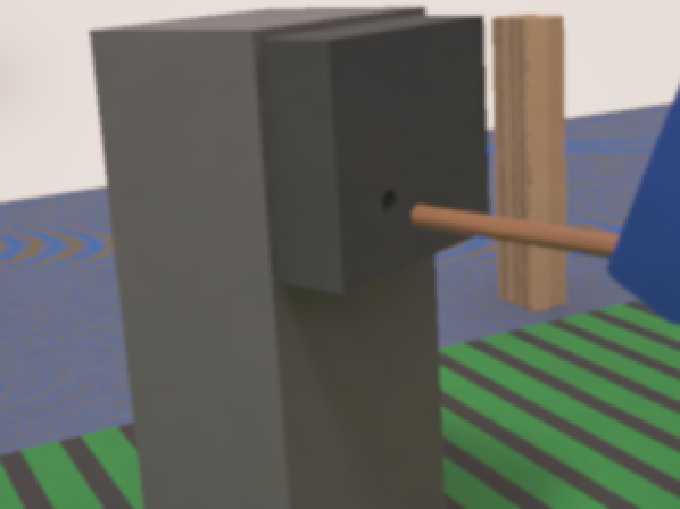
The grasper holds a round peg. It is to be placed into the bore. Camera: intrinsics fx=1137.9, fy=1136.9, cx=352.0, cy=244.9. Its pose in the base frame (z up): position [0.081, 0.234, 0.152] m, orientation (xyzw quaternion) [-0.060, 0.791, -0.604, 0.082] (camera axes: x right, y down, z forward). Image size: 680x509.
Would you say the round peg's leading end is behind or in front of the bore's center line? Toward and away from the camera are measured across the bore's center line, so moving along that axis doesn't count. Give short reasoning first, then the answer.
Tip at (418, 216), bore at (389, 201)
Gap along the axis ≈ 8.0 mm
Pushed straight in, it lands at (384, 211)
Its miss has a component of 3.7 px toward the viewer
Scale that way ≈ 3.0 px/mm
Offset = 3.7 / 3.0 = 1.2 mm
=> in front

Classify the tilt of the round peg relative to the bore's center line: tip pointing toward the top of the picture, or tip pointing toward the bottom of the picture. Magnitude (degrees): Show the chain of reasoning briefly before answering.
Tip at (418, 216)
30 mm back along its center line: (547, 236)
If it were straight, that would be at (559, 233)
The difference has a component of 4.4 px toward the bottom of the picture
At about 5.77 px/mm, that's 4.4 / 5.77 = 0.8 mm
Its back end leans asin(0.8 / 30) = 2° that way, so its tip points toward the top of the picture
=> 2 deg up

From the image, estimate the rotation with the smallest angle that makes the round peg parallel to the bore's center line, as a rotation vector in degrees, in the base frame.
[0, -1, 8]

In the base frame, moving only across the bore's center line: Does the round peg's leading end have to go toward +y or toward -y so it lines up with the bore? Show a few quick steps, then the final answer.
Move toward the bottom of the picture ≈ -2.1 mm, along [0.13, 0.25, -0.96]
Move away from the viewer ≈ 1.2 mm, along [-0.43, -0.86, -0.28]
y: -2.1 × 0.25 + 1.2 × -0.86 = -1.6 mm
=> -y

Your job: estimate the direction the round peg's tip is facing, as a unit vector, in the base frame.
[0.82, -0.57, -0.01]

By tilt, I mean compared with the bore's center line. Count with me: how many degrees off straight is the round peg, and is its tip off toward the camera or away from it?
8 degrees, away from the camera.

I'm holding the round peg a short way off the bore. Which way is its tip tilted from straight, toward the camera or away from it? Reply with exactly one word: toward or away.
away

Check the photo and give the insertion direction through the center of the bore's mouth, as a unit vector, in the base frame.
[0.89, -0.45, 0.00]

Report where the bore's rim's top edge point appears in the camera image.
(390, 189)
